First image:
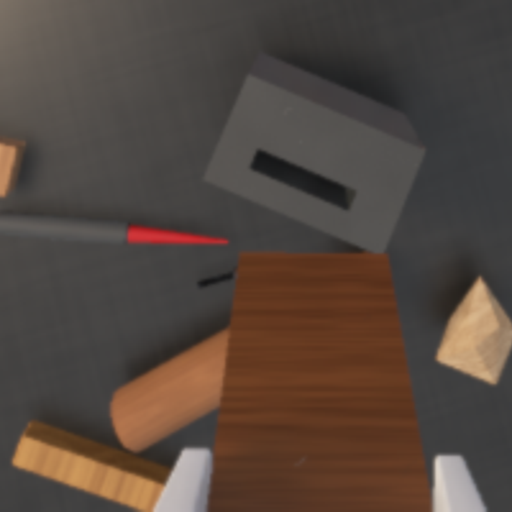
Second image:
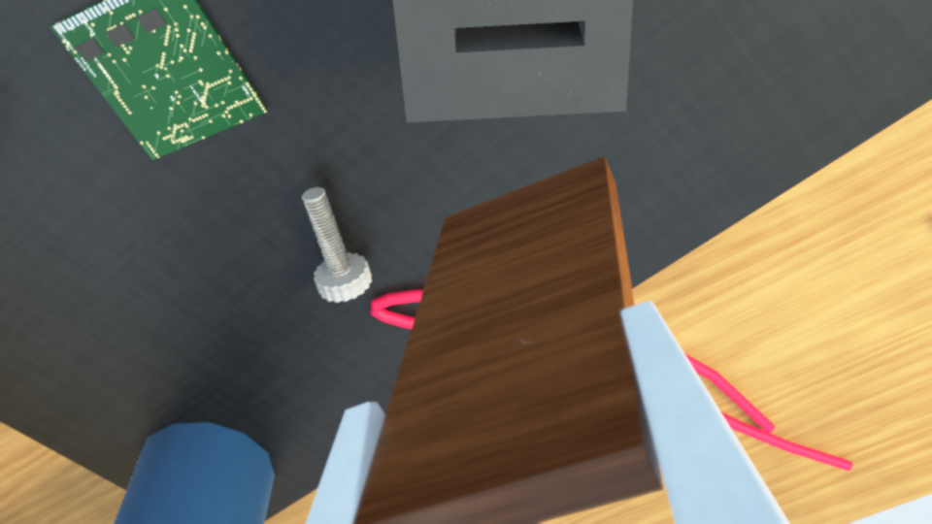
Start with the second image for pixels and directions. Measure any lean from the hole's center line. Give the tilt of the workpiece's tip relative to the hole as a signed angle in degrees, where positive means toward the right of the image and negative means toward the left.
+4°

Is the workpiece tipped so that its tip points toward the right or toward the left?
Its tip points toward the right.

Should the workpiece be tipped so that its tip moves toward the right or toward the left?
Its tip should move toward the left.

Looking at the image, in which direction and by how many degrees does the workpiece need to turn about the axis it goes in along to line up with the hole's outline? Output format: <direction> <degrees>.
clockwise 22

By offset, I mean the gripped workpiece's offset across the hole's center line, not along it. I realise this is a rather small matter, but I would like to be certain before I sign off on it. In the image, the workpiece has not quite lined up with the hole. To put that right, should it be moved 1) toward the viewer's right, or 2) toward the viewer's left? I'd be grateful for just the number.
1

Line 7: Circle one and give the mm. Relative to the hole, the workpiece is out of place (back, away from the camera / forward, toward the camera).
Back, away from the camera, 2.1 mm

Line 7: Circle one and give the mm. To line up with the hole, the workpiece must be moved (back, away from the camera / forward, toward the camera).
Forward, toward the camera, 2.1 mm

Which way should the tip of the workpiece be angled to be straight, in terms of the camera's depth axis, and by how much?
Toward the camera, 11°
